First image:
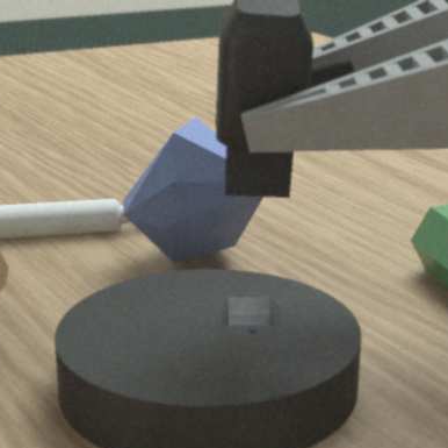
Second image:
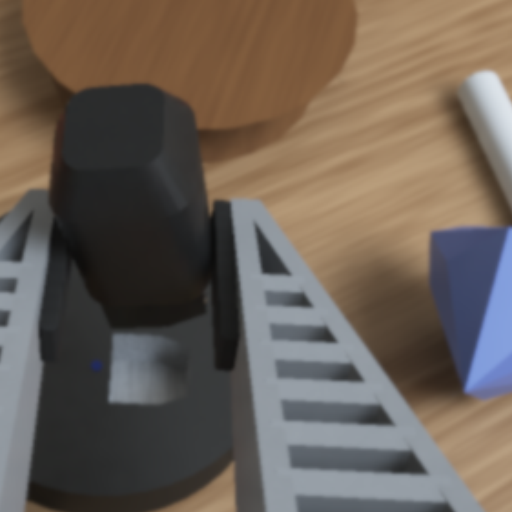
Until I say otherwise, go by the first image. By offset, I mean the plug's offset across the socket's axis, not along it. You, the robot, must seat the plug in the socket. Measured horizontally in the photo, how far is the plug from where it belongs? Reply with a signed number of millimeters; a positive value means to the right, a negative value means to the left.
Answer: +0.8 mm
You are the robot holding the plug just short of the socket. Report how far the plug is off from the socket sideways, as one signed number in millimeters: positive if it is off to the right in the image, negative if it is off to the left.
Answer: +0.8 mm
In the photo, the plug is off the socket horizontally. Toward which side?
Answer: The right side
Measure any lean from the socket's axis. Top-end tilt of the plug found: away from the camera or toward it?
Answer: The top end is tilted 10.5° toward the camera.
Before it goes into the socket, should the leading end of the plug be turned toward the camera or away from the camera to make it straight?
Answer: toward
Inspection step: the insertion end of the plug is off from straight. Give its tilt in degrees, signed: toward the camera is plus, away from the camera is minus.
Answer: -10.5°
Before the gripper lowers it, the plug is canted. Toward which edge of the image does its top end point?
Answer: Right
